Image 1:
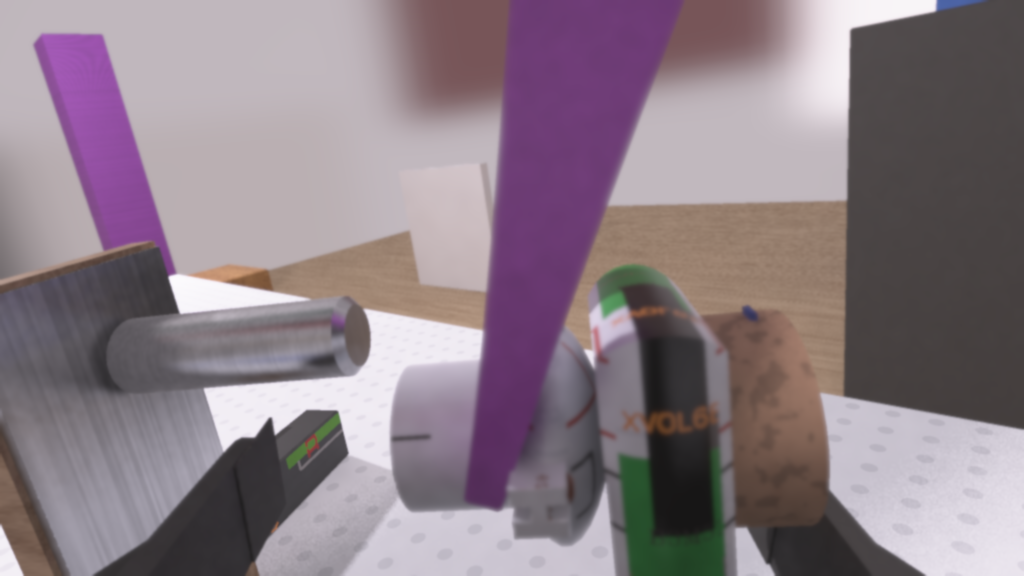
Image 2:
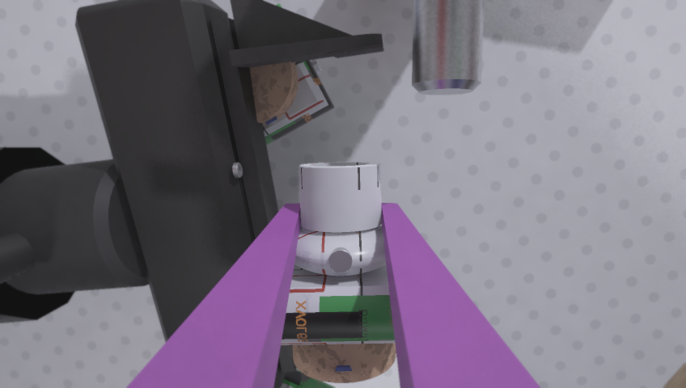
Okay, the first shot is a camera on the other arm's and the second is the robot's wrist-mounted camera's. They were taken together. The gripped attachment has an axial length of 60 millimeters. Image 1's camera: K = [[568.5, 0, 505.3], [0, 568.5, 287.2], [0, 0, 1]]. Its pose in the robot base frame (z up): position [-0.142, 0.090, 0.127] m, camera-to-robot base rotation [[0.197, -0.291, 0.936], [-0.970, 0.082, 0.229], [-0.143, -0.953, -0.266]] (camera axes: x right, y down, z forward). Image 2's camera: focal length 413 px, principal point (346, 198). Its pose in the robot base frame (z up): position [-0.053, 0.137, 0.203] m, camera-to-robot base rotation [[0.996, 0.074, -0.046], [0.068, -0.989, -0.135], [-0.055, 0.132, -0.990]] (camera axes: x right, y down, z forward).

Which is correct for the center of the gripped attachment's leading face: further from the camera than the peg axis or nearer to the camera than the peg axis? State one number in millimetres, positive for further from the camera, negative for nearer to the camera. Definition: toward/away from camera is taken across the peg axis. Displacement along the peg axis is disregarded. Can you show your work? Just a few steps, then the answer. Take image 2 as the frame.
Image 2: leading end at (339, 164), peg at (445, 92)
Image 1: leading end at (414, 436), peg at (358, 335)
Let g be the gap along the axis, d the offset away from image 2's camera, and s the offset to the right in image 2
s ≈ -29.5 mm
In image 2 it looks 20.0 mm out along the axis: 0.99 g + 0.12 d + 0.01 s = 20.0
In image 1 it looks 18.2 mm across the axis (down is positive): 0.93 d - 0.37 s = 18.2
Solving: g = 19.6 mm, d = 7.8 mm
=> 7.8

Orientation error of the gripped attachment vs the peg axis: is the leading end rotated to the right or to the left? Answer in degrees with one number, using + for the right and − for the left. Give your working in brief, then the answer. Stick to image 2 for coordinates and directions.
Leading end at (339, 164)
50 mm back along its center line: (343, 322)
If it were straight, that would be at (340, 323)
The difference has a component of 2.8 px to the right
At about 3.15 px/mm, that's 2.8 / 3.15 = 0.9 mm
Its rear end leans asin(0.9 / 50) = 1° that way, so its leading end points to the left
=> -1
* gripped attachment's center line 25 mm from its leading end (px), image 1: (559, 427)
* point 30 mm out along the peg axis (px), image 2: (442, 203)
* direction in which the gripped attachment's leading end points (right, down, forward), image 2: [-0.02, -0.99, -0.14]
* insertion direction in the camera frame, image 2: [0.00, -0.99, -0.13]
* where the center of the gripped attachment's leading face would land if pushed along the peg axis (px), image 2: (339, 96)
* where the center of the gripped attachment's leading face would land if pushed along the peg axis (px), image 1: (308, 442)
